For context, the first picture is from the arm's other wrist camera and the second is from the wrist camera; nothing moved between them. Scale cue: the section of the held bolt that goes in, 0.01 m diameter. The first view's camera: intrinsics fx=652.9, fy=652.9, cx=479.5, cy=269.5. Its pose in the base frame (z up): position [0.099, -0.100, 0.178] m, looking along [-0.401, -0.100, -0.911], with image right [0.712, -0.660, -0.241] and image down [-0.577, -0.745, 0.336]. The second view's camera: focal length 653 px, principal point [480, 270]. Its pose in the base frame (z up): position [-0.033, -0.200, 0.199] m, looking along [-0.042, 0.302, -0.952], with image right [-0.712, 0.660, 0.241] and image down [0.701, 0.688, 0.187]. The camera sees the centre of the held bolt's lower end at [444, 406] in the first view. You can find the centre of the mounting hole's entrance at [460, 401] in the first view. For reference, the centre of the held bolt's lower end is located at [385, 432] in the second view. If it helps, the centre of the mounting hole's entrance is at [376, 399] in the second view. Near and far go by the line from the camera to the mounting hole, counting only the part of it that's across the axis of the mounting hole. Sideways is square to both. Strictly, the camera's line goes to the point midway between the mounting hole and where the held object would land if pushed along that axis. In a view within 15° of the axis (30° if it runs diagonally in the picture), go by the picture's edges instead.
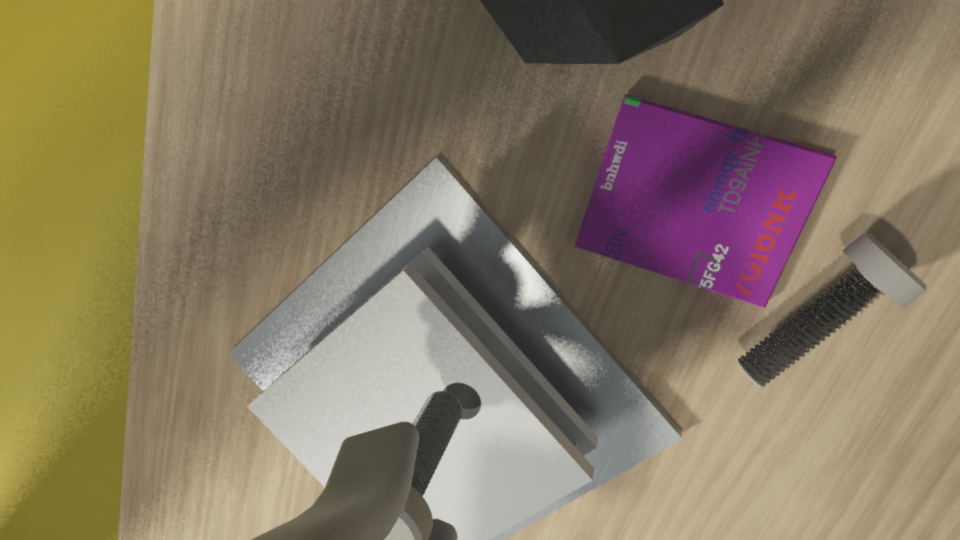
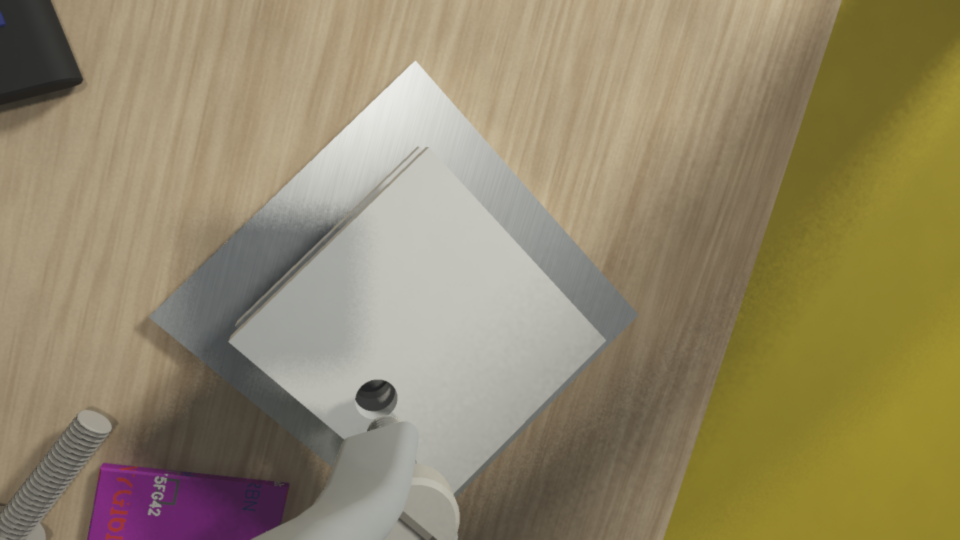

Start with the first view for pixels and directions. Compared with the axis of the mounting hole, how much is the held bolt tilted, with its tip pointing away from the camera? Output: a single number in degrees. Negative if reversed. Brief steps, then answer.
If it were straight, the held bolt would be seen about 36° from end-on
It's seen about 38° from end-on
Its back end leans 38 - 36 = 2° away from the camera, so its tip points toward the camera
Answer: -2
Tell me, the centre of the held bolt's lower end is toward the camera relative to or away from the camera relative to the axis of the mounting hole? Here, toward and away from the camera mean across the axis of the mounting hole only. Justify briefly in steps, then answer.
The first view: tip at [444, 406], mounting hole at [460, 401]
The second view: tip at [385, 432], mounting hole at [376, 399]
Let g be the gap along the axis, d the offset away from the first view's camera, and s the offset to the right in the first view
s ≈ -3.0 mm
In the first view it looks 3.1 mm out along the axis: 0.57 g + 0.82 d + 0.01 s = 3.1
In the second view it looks 8.7 mm out along the axis: 0.38 g - 0.75 d - 0.54 s = 8.7
Solving: g = 11.0 mm, d = -3.9 mm
Answer: Toward
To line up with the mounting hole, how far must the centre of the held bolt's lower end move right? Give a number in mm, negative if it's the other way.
+3.0
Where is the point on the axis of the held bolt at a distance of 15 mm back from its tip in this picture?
[425, 442]
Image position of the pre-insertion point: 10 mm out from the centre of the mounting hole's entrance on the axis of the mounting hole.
[450, 421]
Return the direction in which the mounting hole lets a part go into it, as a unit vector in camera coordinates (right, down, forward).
[0.24, -0.34, 0.91]
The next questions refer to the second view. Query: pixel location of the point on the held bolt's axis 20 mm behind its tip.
[395, 467]
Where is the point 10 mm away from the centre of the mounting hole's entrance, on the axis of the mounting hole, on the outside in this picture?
[380, 414]
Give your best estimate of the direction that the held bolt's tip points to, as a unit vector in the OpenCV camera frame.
[-0.25, -0.16, 0.96]
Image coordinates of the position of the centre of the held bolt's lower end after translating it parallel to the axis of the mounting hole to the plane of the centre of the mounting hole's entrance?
[381, 415]
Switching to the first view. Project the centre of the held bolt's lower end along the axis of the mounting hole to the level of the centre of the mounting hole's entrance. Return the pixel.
[456, 385]
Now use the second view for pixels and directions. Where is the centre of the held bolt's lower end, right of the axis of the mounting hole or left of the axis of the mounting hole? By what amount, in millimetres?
0.2 mm right
